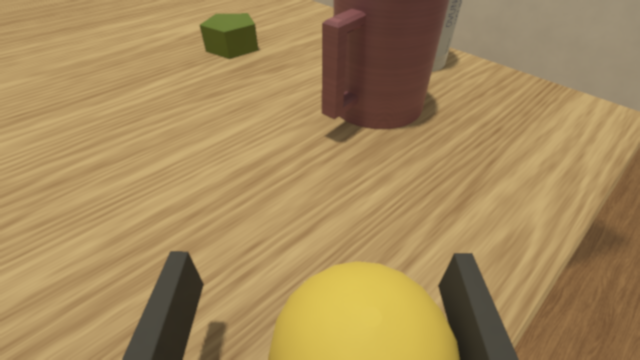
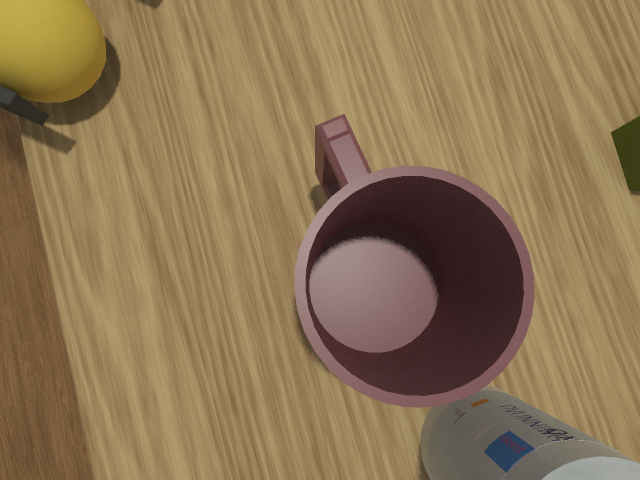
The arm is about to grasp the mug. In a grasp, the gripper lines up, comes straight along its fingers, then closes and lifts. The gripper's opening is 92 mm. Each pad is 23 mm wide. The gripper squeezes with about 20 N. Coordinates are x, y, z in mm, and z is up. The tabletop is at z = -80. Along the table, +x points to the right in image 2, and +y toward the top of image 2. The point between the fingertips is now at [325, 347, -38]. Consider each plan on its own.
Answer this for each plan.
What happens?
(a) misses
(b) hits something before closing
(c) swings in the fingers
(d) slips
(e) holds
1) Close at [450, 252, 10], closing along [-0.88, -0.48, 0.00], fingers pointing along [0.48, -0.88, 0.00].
e
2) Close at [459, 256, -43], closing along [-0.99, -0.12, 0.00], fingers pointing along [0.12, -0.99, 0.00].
e
